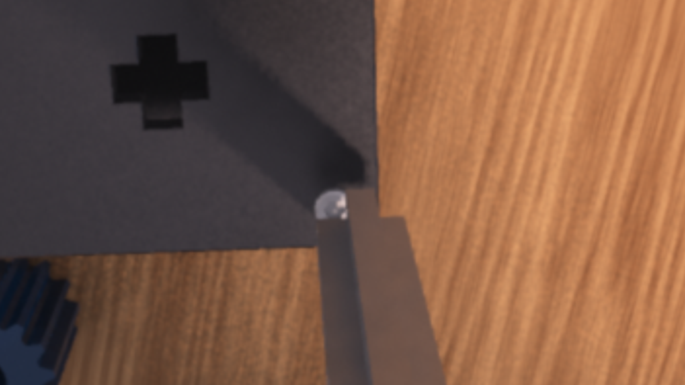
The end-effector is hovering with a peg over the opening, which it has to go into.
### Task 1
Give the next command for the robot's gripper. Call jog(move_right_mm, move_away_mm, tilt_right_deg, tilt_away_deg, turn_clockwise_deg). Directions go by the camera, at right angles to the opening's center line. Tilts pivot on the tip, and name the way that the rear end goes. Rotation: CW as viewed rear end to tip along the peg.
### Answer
jog(-24.8, -12.8, -1, 0, -1)
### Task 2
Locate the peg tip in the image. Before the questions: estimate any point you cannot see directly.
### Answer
[360, 230]
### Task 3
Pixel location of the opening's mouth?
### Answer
[159, 82]
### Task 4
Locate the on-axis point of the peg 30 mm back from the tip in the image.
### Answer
[379, 346]
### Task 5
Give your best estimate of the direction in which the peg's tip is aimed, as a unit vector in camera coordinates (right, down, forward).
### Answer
[0.01, -0.31, 0.95]
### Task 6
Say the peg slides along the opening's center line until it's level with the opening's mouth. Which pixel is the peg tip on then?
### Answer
[356, 200]
